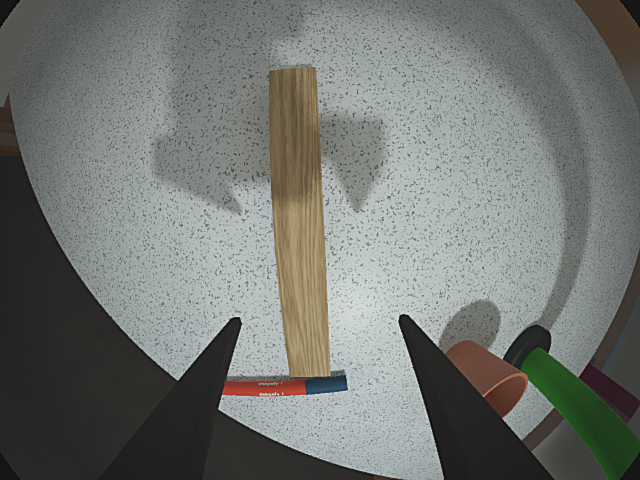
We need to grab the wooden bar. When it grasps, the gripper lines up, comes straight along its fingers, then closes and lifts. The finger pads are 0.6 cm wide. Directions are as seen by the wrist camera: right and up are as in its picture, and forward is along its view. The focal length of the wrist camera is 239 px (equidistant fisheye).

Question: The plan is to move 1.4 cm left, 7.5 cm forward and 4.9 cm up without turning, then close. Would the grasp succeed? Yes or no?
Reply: Yes

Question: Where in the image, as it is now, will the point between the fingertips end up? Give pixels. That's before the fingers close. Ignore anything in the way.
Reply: [301, 227]

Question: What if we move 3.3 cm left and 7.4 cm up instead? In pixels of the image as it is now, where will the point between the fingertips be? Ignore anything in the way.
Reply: [250, 167]

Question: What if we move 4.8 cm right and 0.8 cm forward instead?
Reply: [410, 313]

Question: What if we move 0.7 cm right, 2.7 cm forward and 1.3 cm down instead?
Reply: [332, 327]

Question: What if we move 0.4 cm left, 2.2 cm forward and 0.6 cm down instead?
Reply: [312, 319]
